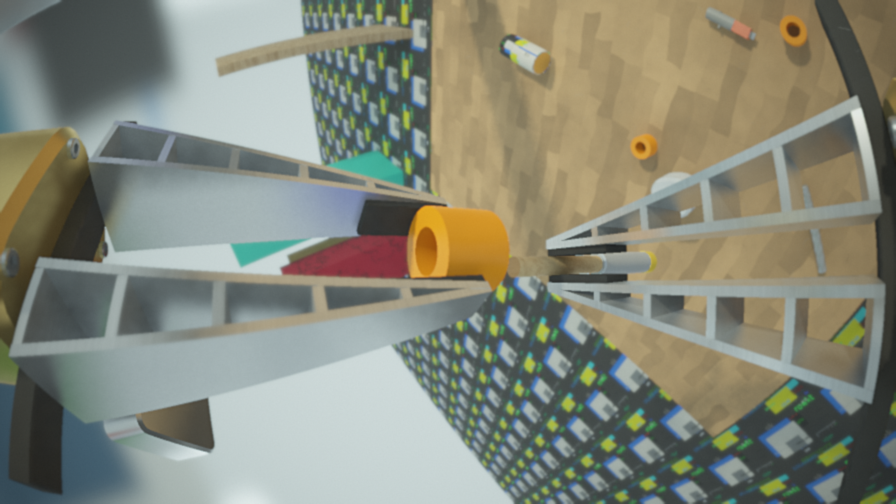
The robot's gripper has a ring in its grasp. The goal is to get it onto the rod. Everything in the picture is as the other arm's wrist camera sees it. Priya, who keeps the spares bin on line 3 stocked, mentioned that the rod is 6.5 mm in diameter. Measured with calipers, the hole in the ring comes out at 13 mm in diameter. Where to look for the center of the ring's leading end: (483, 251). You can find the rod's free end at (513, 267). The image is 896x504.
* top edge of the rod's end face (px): (513, 256)
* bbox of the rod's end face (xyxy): [506, 256, 520, 277]
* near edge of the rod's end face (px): (520, 267)
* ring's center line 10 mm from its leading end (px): (453, 251)
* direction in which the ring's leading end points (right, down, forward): [0.86, 0.00, 0.50]
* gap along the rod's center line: 11.6 mm
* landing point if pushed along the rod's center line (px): (514, 251)
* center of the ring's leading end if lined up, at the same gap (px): (482, 267)
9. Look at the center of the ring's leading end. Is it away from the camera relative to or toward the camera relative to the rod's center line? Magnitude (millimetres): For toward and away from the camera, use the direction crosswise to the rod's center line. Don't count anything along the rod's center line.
0.7 mm toward
